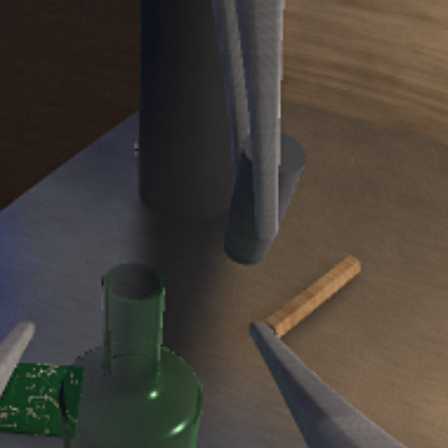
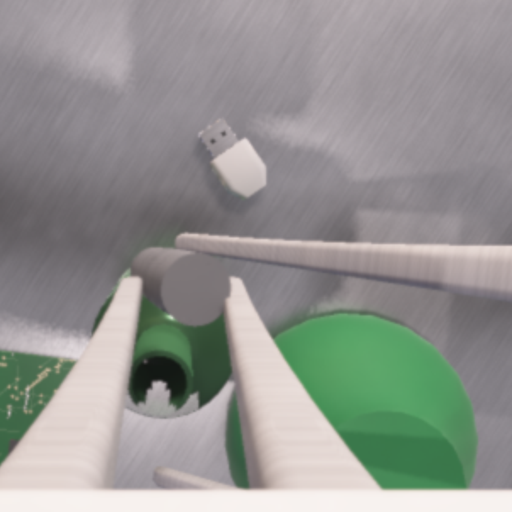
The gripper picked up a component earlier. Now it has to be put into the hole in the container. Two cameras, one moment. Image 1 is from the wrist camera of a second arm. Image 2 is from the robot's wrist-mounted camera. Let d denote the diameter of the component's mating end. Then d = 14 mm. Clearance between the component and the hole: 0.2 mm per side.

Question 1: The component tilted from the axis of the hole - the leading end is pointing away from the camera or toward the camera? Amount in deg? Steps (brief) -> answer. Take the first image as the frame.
Leading end at [244, 247]
10 mm back along its center line: [252, 223]
If it were straight, that would be at [249, 216]
The difference has a component of 5.4 px toward the camera
At about 2.04 px/mm, that's 5.4 / 2.04 = 2.6 mm
Its back end leans asin(2.6 / 10) = 15° that way, so its leading end points away from the camera
So: Away, 15 degrees

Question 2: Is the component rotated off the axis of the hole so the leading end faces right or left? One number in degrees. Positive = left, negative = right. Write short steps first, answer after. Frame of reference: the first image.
Leading end at [244, 247]
10 mm back along its center line: [252, 223]
If it were straight, that would be at [249, 216]
The difference has a component of 2.6 px right
At about 3.8 px/mm, that's 2.6 / 3.8 = 0.7 mm
Its back end leans asin(0.7 / 10) = 4° that way, so its leading end points left
So: 4

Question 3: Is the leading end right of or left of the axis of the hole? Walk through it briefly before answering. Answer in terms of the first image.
Leading end at [244, 247], hole at [133, 282]
Gap along the axis ≈ 10.1 mm
Pushed straight in, it lands at [240, 276]
Its miss has a component of 106.0 px right
Scale that way ≈ 3.61 px/mm
Offset = 106.0 / 3.61 = 29.4 mm
So: Right

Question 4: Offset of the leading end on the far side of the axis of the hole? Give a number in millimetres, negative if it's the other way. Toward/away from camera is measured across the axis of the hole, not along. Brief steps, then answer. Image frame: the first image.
The first image: leading end at [244, 247], hole at [133, 282]
The second image: leading end at [154, 272], hole at [159, 382]
Let g be the gap along the axis, d the offset away from the first image's camera, and s the offset to the right in the first image
s ≈ 29.4 mm
In the first image it looks 10.3 mm out along the axis: 0.78 g + 0.62 d - 0.07 s = 10.3
In the second image it looks -4.2 mm across the axis (right is positive): -0.99 d + 0.11 s = -4.2
Solving: g = 9.9 mm, d = 7.5 mm
So: 7.5

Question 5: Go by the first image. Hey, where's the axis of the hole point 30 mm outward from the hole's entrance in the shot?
[136, 186]

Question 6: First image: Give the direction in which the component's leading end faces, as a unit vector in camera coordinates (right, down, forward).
[-0.06, 0.58, 0.81]

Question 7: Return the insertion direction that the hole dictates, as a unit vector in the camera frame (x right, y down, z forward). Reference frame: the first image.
[-0.03, 0.78, 0.63]

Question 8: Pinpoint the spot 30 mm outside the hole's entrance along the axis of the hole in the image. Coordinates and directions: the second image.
[155, 417]

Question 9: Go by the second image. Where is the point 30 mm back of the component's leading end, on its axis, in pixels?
[189, 286]

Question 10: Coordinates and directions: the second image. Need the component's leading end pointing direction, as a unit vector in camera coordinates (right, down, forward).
[-0.27, -0.04, 0.96]

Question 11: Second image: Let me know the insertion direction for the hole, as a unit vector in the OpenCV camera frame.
[0.00, -0.05, 1.00]

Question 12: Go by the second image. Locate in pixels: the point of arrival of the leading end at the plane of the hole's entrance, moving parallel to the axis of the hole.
[156, 267]

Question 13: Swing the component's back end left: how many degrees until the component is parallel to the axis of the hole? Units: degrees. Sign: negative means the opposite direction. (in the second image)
16

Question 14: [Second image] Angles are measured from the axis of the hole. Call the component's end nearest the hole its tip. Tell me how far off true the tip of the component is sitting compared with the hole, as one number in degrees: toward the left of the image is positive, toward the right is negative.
16°
